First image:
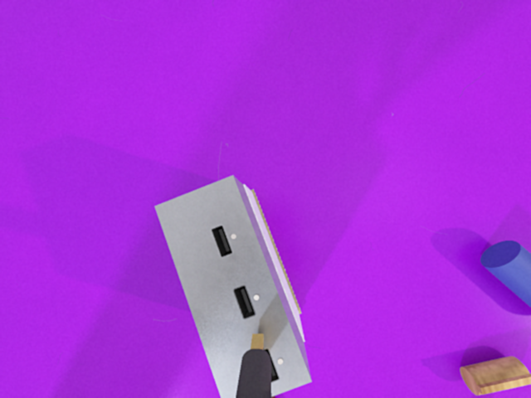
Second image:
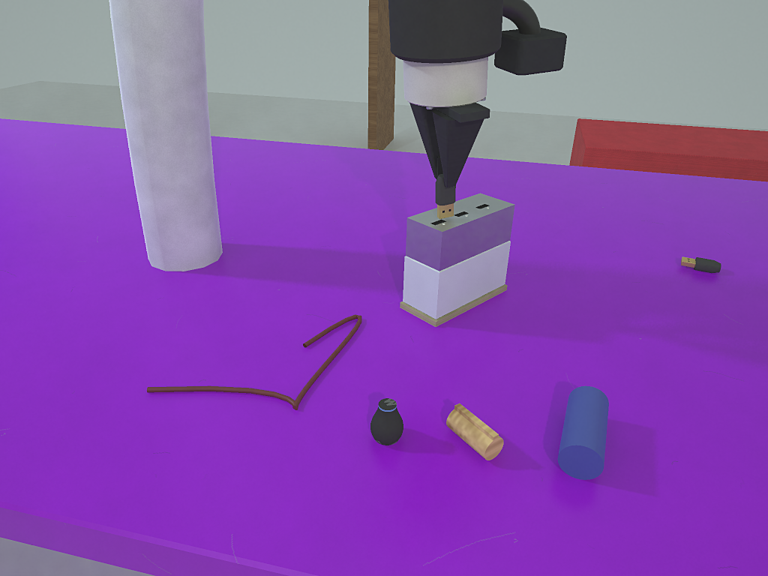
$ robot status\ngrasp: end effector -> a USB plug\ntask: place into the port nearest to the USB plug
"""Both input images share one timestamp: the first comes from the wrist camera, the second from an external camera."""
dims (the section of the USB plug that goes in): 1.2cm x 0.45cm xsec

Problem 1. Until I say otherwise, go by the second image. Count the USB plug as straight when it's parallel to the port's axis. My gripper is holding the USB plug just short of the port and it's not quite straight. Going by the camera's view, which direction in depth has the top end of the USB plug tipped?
Toward the camera
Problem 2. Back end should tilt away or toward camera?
away
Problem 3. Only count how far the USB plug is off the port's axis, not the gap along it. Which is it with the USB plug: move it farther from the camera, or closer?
Move it closer to the camera, 7.1 mm.
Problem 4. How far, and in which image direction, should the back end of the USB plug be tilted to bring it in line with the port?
4° to the right
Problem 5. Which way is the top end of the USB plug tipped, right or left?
It's tipped left.
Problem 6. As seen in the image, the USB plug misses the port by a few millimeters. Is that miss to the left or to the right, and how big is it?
To the right, 5.0 mm
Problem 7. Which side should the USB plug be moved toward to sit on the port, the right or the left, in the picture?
left
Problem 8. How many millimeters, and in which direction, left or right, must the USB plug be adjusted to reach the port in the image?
5.0 mm, left
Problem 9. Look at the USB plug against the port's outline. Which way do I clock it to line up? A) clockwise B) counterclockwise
B
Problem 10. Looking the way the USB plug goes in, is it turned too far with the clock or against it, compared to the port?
With it
